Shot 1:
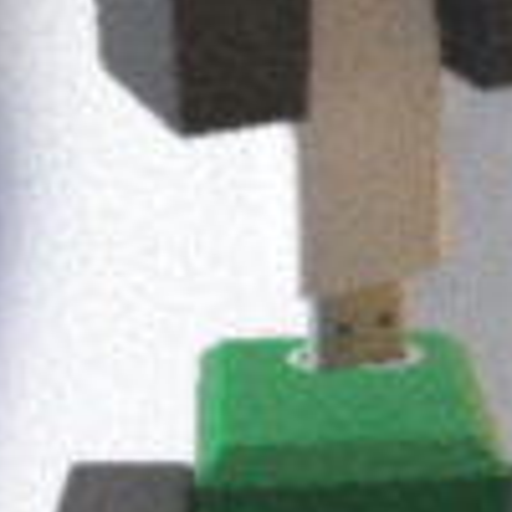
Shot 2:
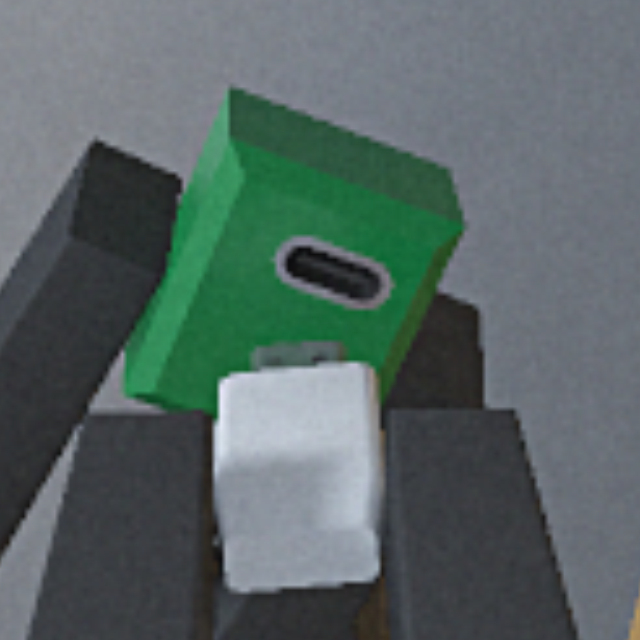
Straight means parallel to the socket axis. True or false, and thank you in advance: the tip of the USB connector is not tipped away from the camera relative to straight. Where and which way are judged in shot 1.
False
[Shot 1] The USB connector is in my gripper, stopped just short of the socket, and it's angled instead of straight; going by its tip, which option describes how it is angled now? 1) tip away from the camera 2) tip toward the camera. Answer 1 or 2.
1
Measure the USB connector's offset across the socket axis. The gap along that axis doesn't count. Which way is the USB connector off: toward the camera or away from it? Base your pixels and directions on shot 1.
Toward the camera, 7.2 mm.
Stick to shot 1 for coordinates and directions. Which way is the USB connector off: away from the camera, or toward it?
toward
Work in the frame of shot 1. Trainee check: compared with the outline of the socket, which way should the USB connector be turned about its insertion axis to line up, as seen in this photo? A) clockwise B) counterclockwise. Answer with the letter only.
A
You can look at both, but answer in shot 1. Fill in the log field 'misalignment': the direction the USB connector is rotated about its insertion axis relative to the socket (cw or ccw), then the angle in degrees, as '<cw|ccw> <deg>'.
ccw 28
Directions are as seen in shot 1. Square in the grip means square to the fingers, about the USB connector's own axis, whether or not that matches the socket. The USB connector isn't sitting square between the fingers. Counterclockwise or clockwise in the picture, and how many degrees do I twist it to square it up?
Clockwise, 5°
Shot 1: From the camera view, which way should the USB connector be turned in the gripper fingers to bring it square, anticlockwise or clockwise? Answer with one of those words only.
clockwise
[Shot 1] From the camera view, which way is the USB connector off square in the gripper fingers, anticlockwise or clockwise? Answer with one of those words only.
anticlockwise
